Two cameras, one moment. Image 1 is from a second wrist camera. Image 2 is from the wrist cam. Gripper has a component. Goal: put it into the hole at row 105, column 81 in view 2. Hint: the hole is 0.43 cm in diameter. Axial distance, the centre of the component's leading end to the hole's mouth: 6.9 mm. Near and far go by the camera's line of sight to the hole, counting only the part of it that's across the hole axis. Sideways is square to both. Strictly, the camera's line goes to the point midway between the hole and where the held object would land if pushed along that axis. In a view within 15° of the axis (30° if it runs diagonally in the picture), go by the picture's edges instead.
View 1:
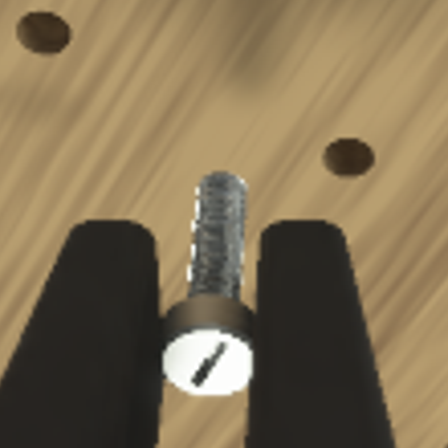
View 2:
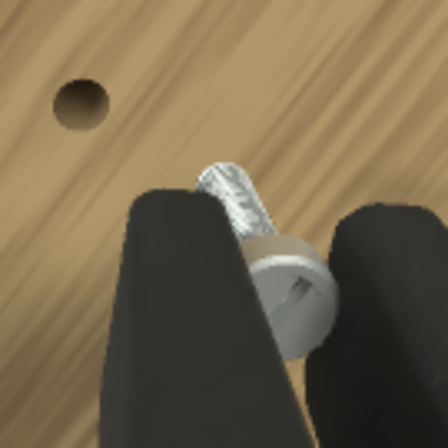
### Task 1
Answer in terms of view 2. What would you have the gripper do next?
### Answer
Move the component 8 mm left and 7 mm towards the camera. Then slide it straight in.
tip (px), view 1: (222, 188)
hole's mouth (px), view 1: (348, 158)
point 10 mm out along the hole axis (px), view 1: (347, 241)
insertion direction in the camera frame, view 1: [0.00, -0.69, 0.72]
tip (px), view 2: (222, 185)
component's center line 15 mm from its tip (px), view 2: (268, 281)
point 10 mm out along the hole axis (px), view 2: (98, 158)
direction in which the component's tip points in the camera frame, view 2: [-0.02, -0.32, 0.95]
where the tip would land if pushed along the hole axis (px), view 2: (205, 148)
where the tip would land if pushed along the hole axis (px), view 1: (226, 131)
